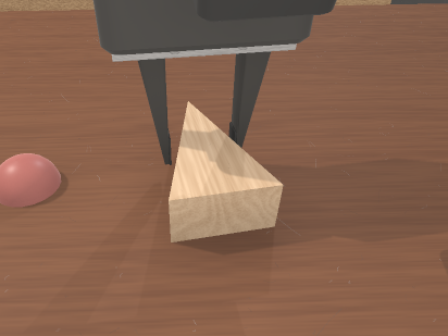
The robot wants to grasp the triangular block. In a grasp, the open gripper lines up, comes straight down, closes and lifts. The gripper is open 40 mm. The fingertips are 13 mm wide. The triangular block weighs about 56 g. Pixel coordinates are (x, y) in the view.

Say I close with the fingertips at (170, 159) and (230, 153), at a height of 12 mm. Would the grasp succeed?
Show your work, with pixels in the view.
Way in: clear.
The fingers overlap it by 19 mm from their tips.
Width at the pads: 28 mm
Once gripped, the pads press on it about 15° from head-on.
Weight: about 56 g
Center of mass: (210, 175), 25 mm horizontally from the middle of where it's gripped
The pads can hold that.
Answer: Yes.
